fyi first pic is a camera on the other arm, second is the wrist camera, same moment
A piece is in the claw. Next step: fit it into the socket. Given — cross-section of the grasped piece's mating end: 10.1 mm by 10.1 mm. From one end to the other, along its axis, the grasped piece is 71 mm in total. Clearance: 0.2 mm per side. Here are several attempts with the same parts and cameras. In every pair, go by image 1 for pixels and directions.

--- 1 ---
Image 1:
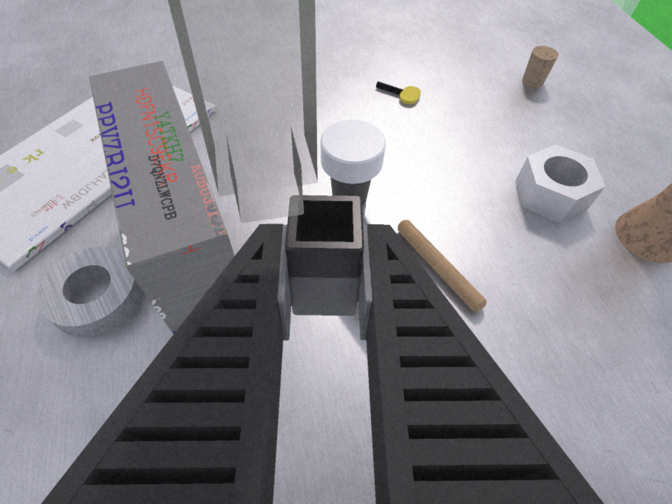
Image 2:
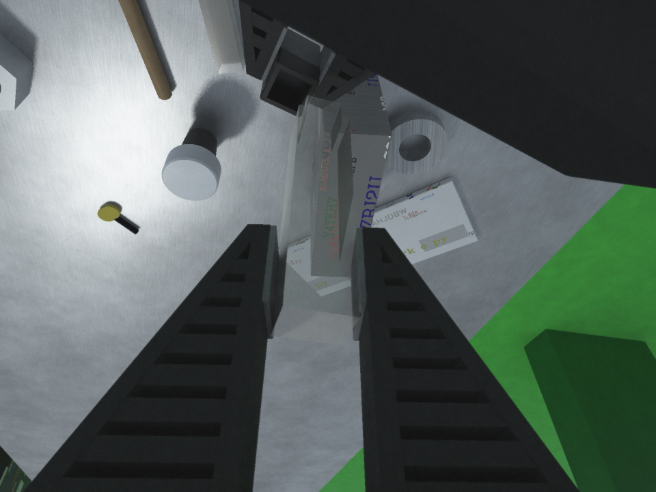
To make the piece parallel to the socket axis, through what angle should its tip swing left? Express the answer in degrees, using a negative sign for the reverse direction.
0
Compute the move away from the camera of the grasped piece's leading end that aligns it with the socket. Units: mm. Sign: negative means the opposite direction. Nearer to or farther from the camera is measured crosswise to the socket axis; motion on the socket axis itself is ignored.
1
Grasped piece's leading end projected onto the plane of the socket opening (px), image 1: (273, 229)
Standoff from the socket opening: 8 mm

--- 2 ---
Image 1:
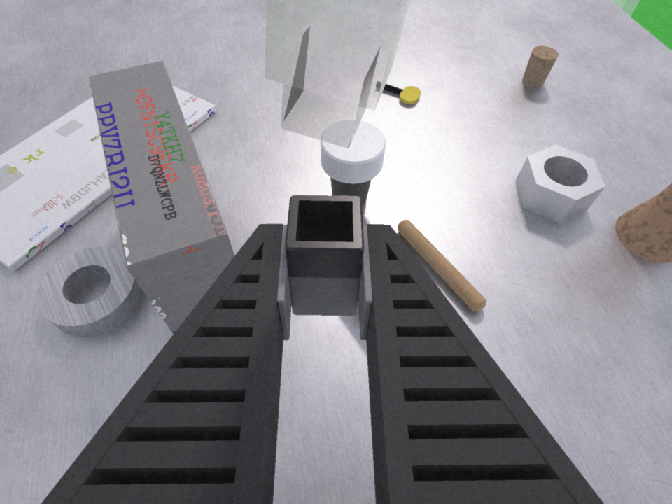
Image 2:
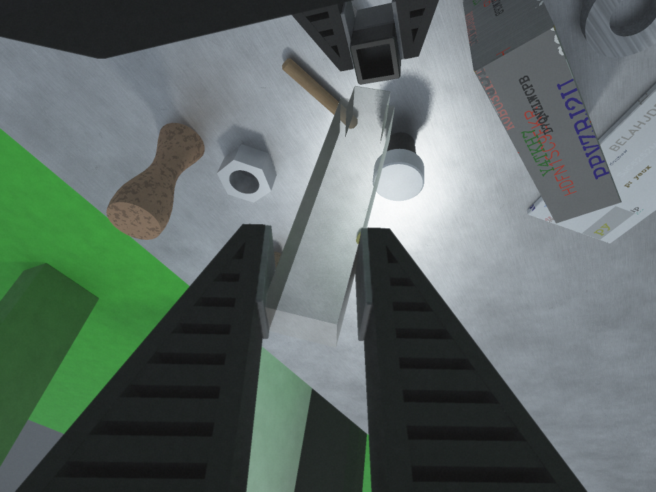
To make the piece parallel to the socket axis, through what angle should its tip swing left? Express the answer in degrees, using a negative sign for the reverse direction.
-8
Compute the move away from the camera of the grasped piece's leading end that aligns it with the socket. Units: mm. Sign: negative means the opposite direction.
0
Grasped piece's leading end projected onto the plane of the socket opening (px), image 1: (324, 220)
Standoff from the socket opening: 22 mm

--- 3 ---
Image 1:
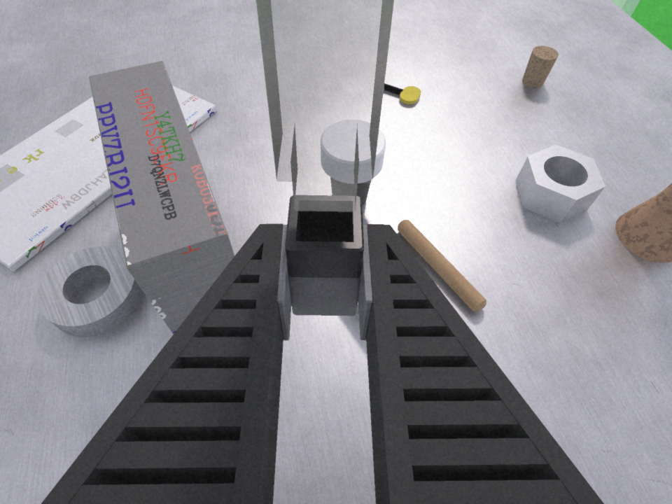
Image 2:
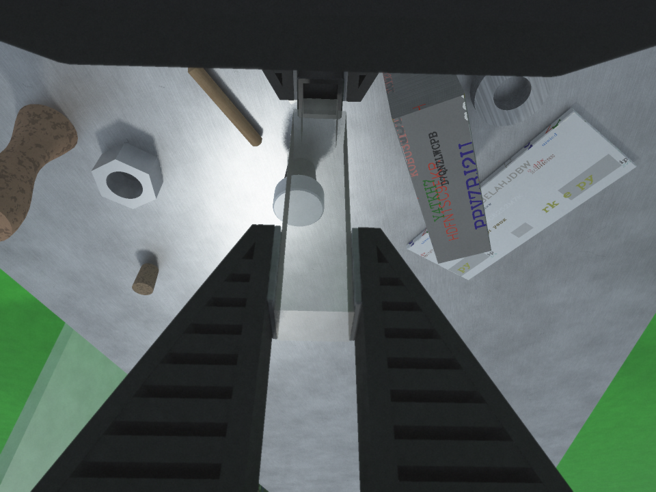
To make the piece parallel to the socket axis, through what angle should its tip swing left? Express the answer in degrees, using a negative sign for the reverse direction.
0
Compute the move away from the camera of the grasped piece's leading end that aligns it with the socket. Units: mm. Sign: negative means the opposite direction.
0
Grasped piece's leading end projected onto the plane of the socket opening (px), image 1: (325, 220)
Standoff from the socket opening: 7 mm

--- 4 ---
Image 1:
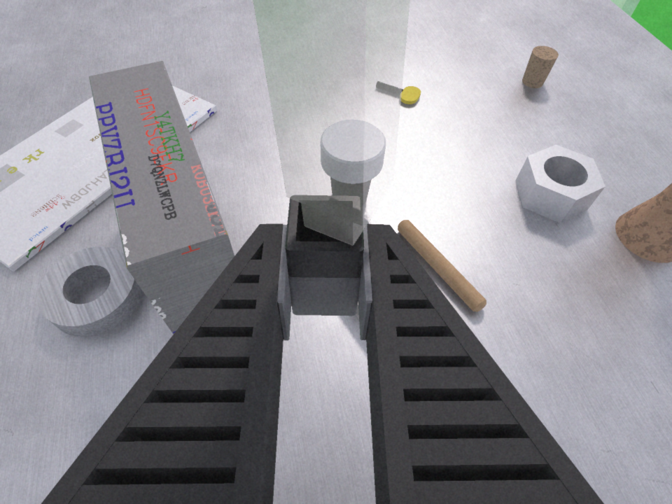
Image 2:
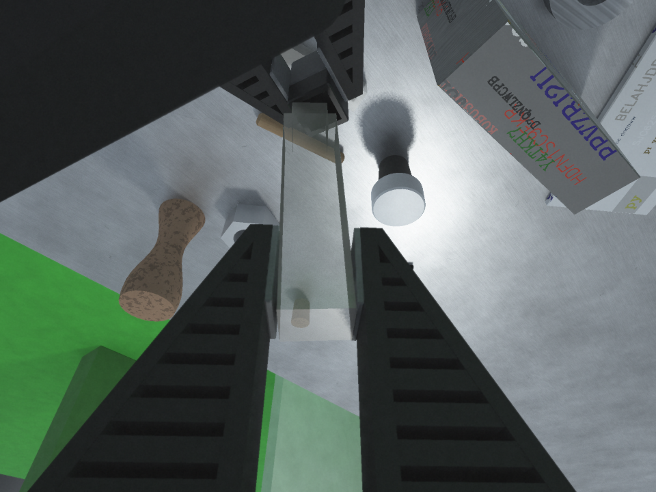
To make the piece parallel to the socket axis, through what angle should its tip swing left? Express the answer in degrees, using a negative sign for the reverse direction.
3
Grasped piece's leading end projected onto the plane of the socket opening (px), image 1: (341, 220)
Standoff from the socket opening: 1 mm
